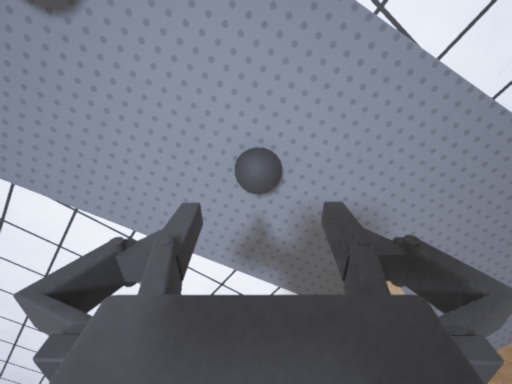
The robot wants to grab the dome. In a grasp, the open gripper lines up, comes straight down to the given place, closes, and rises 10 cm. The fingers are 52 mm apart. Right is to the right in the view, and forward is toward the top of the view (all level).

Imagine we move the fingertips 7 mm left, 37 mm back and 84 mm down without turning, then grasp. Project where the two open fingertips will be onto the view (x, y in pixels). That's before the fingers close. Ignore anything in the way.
[220, 195] and [284, 194]

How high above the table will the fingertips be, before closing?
12 mm

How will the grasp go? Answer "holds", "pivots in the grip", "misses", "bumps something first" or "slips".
slips
